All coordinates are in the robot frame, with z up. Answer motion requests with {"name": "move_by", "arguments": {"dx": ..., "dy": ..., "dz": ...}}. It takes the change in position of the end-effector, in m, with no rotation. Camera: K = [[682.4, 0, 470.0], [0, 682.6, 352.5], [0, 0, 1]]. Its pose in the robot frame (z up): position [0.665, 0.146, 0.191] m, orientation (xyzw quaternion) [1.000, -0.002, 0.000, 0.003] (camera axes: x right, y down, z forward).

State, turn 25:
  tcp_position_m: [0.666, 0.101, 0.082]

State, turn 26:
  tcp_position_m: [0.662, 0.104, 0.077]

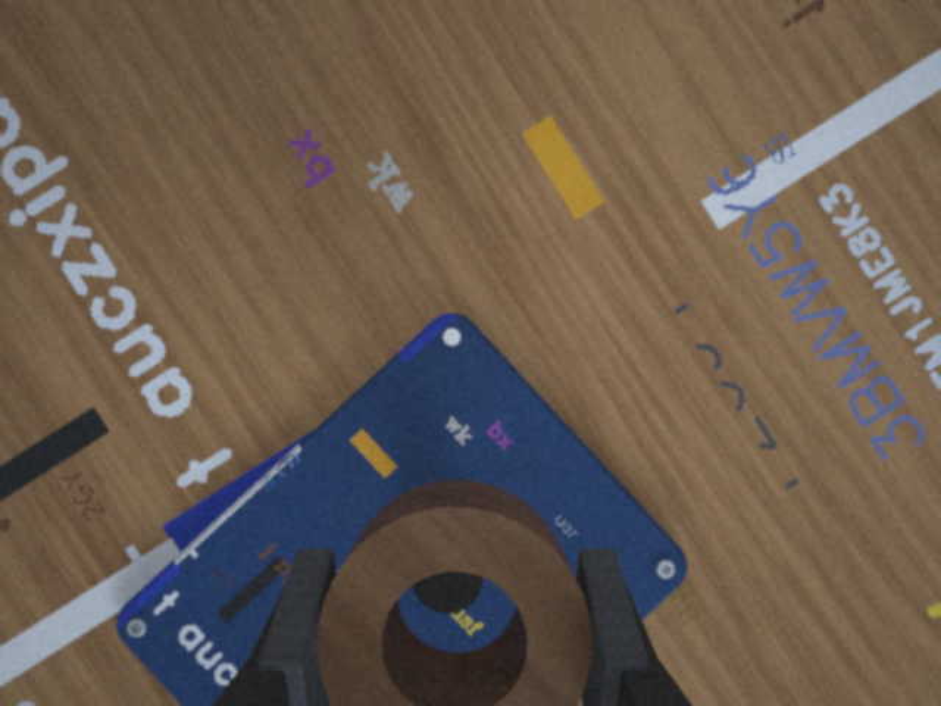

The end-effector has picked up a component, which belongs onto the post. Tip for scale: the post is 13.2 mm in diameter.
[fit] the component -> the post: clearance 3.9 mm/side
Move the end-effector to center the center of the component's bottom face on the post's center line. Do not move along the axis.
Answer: {"name": "move_by", "arguments": {"dx": -0.002, "dy": 0.001, "dz": 0.000}}
